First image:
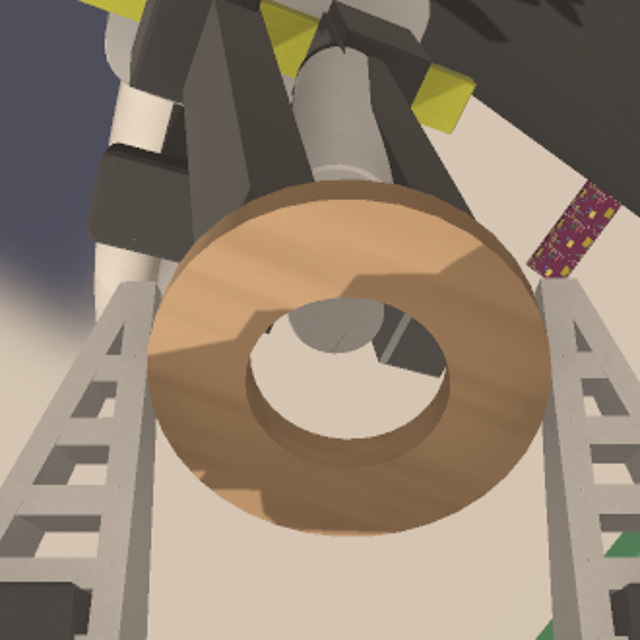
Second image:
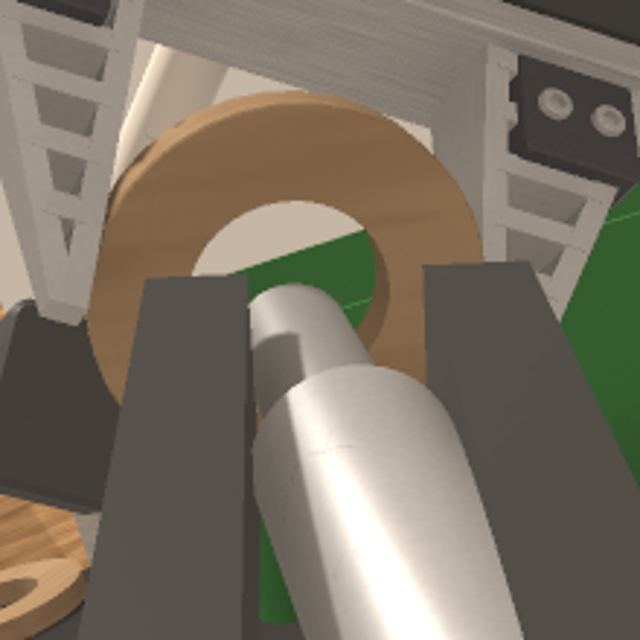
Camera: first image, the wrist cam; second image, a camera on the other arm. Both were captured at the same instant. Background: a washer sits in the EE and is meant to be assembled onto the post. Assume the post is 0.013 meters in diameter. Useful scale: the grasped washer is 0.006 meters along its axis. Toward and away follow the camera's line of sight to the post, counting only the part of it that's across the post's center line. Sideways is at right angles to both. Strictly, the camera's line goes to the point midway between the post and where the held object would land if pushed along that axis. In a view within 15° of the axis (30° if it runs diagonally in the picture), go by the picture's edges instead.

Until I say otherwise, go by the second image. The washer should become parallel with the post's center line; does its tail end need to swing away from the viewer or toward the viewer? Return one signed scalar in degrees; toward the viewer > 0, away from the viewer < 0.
-1
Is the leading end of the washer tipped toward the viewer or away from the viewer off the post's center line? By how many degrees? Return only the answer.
away, 1 degree
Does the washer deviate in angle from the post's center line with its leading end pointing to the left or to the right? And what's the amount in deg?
right, 1 degree
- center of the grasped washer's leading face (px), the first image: [348, 360]
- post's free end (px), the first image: [335, 312]
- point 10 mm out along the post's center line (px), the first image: [335, 352]
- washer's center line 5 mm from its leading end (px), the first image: [347, 382]
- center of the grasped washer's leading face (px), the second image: [288, 299]
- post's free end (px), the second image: [291, 337]
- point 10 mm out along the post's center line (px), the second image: [274, 304]
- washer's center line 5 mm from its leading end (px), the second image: [279, 283]
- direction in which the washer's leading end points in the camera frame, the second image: [0.09, 0.26, -0.96]
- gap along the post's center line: 10.5 mm
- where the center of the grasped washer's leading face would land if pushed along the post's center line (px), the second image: [307, 333]
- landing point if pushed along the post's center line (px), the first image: [348, 318]
